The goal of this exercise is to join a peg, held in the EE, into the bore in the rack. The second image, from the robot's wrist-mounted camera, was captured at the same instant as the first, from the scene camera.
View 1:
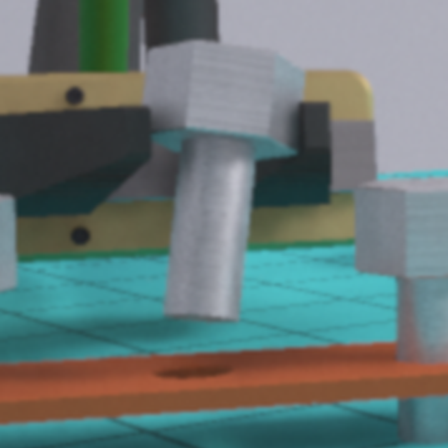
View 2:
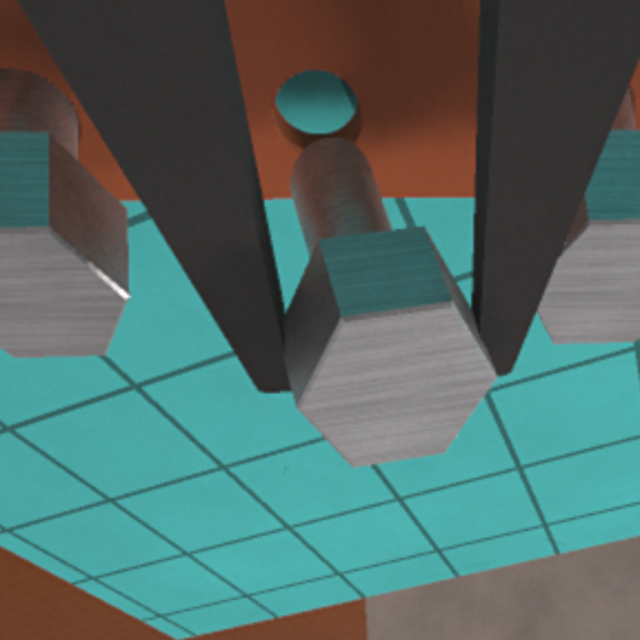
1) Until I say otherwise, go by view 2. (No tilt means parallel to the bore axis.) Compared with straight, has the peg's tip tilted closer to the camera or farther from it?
Farther from the camera.

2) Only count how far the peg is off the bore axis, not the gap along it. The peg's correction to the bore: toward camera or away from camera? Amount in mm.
Toward camera, 2.9 mm.

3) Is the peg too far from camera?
Yes

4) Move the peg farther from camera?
No

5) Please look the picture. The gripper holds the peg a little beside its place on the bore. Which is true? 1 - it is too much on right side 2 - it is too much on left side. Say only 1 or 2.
1

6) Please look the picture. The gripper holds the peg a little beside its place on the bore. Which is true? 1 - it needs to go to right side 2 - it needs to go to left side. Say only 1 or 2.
2

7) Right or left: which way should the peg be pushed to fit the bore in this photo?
It should be pushed to the left.

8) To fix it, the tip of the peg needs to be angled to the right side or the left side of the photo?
It needs to be angled to the right side.

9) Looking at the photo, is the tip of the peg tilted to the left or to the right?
To the left.

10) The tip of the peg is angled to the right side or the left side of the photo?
It is angled to the left side.
